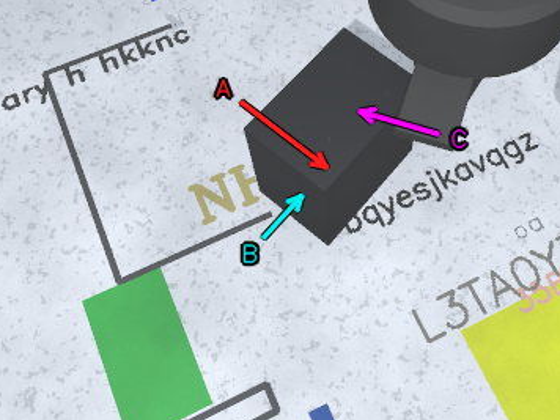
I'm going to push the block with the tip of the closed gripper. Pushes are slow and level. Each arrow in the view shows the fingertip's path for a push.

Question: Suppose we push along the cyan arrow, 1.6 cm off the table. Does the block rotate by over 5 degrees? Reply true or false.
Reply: false
